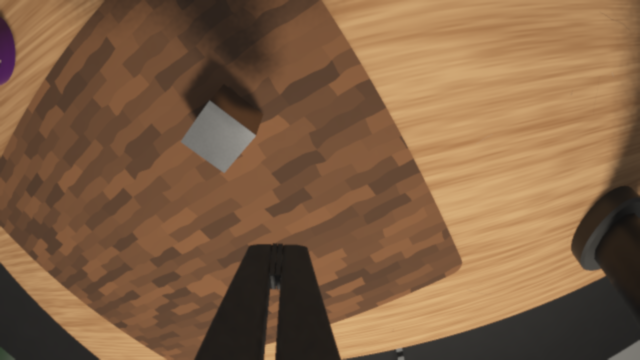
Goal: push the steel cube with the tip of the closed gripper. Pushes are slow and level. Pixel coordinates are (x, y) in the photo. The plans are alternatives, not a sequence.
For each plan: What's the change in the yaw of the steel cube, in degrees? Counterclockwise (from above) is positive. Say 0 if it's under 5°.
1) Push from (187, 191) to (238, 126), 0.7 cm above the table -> 41
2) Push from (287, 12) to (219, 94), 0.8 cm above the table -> 23
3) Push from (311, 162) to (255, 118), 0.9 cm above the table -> 29
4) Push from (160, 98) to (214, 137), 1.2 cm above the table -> 36
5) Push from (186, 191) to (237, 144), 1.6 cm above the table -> 42
